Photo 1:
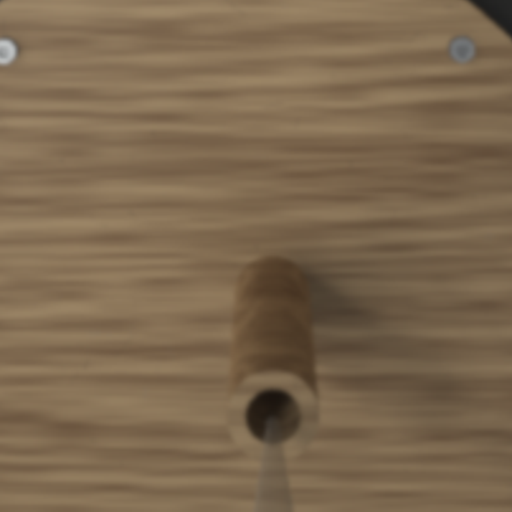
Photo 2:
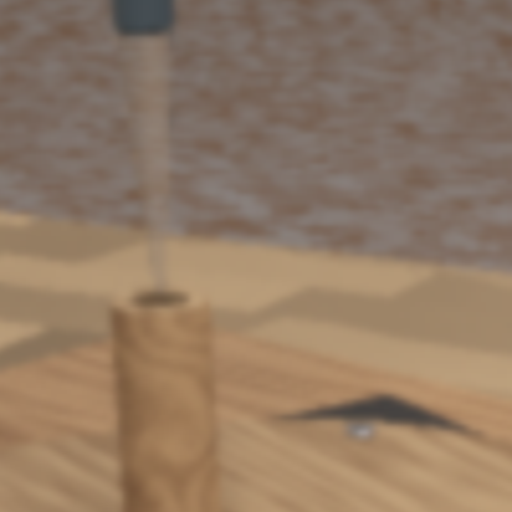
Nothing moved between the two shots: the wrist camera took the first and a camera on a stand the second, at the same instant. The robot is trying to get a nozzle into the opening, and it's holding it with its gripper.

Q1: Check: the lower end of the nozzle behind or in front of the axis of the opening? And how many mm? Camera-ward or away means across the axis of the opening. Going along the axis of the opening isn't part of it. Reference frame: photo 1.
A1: 0.0 mm
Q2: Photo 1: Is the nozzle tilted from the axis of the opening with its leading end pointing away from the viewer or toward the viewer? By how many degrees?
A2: 0°
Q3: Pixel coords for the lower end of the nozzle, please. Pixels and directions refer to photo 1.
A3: (273, 421)
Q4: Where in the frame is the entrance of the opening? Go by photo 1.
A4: (273, 416)
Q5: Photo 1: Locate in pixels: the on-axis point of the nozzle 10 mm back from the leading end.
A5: (273, 462)
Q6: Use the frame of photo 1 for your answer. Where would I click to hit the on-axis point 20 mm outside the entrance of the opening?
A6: (273, 502)
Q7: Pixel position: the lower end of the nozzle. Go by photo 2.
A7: (159, 289)
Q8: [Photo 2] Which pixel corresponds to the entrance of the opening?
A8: (159, 299)
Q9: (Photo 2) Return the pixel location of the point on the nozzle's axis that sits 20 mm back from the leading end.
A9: (151, 149)
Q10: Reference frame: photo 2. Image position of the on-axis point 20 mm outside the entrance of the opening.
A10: (151, 159)
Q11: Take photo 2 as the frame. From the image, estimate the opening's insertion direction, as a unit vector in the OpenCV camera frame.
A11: [0.03, 0.94, 0.33]
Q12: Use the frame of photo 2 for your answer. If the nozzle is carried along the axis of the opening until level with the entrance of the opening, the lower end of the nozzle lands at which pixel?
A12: (160, 299)
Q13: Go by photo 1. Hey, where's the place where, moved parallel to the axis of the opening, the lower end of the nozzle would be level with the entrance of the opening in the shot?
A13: (273, 416)
